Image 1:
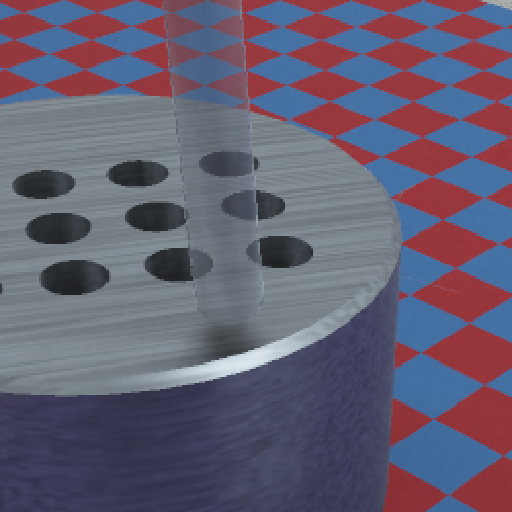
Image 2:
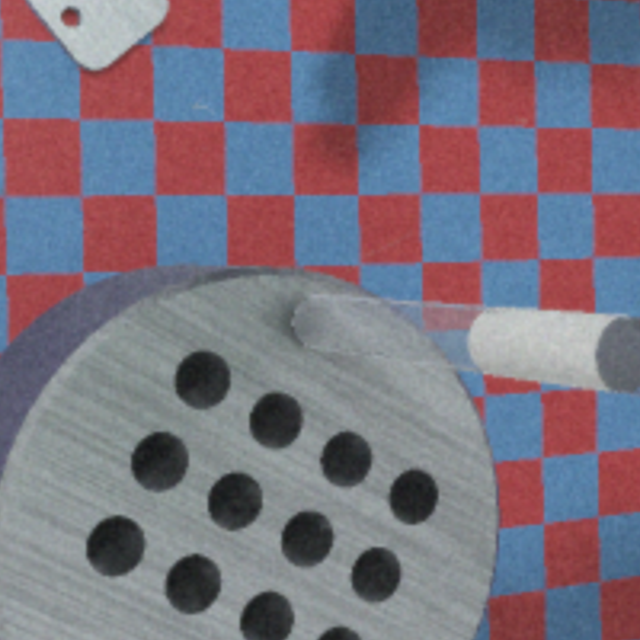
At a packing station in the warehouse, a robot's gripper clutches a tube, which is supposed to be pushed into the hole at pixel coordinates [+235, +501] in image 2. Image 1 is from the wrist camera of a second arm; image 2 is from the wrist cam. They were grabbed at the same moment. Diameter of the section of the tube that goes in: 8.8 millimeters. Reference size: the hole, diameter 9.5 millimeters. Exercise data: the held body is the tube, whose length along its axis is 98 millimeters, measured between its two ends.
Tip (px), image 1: [230, 306]
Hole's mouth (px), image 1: [157, 216]
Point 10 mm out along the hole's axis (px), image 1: [155, 154]
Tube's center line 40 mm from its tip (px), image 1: [203, 17]
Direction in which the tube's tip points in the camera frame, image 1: [0.07, 0.84, 0.53]
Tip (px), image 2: [314, 321]
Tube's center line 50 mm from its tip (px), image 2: [503, 341]
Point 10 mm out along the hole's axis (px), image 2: [258, 512]
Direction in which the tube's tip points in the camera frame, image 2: [-0.49, -0.01, 0.87]
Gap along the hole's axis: 0.27 cm
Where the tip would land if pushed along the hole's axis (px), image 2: [308, 320]
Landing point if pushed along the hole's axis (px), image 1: [230, 323]

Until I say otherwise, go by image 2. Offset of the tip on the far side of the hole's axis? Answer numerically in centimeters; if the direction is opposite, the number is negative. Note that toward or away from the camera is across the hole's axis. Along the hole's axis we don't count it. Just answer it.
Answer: 0.38

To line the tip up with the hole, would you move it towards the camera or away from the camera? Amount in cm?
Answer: Towards, 0.38 cm

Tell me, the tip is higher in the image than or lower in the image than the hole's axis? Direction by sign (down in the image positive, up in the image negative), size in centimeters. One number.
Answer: -3.11

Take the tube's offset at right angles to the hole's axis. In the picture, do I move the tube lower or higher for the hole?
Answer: Move it lower in the picture.

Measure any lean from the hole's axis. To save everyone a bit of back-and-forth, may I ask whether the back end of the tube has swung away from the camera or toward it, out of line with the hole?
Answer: Away

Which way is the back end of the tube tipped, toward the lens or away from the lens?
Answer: Away from the lens

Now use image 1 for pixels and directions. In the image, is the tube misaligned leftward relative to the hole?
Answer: No

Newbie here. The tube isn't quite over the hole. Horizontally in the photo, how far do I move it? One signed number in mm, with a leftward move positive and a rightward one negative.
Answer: +9.7 mm

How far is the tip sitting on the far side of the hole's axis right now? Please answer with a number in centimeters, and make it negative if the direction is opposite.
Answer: -2.98
